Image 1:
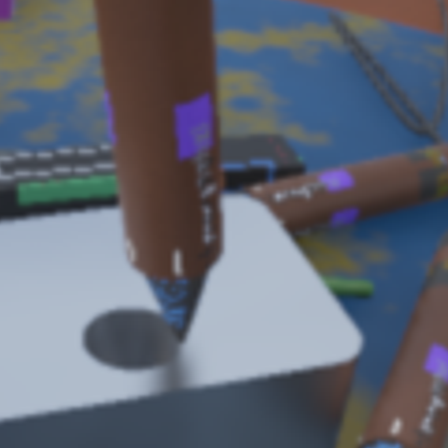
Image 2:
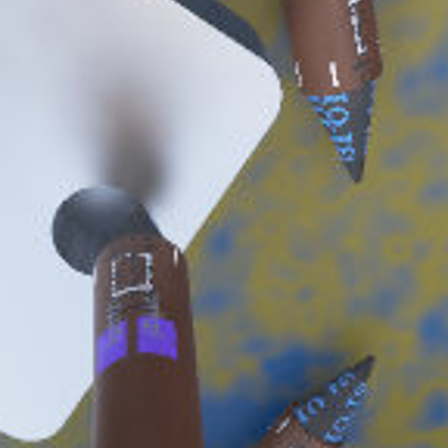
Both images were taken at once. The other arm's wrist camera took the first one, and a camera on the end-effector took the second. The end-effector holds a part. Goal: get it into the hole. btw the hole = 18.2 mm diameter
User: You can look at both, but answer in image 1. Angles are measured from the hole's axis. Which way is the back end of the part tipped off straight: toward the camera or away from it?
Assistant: The back end is tipped toward the camera.
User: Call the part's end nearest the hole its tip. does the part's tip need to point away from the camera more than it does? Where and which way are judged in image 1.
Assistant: no
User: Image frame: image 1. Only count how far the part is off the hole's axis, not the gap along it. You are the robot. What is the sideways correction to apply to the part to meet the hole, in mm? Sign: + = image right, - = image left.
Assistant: -9 mm
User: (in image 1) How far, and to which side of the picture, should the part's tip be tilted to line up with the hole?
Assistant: 6° to the left
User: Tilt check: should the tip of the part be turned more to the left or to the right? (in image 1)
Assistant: left
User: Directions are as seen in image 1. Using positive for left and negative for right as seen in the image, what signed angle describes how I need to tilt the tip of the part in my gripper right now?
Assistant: 6°
